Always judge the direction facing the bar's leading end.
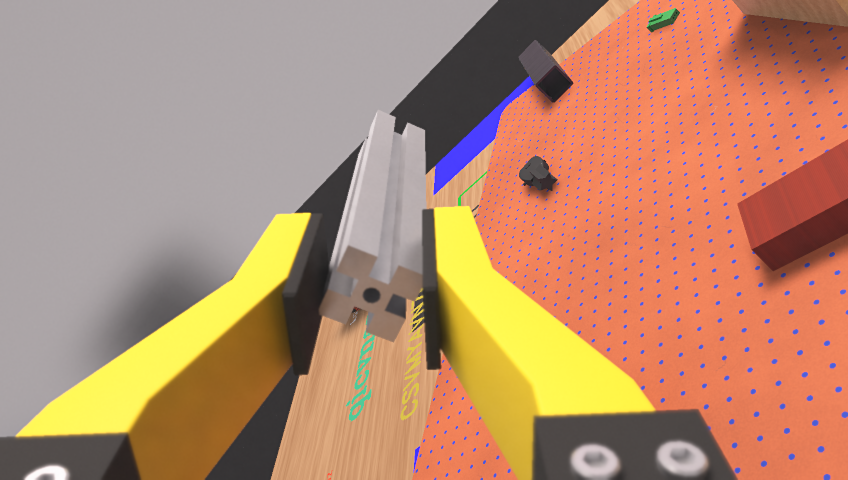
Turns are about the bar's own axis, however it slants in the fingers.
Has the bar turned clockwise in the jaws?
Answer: No
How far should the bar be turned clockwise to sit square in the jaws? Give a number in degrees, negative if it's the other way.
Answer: +27
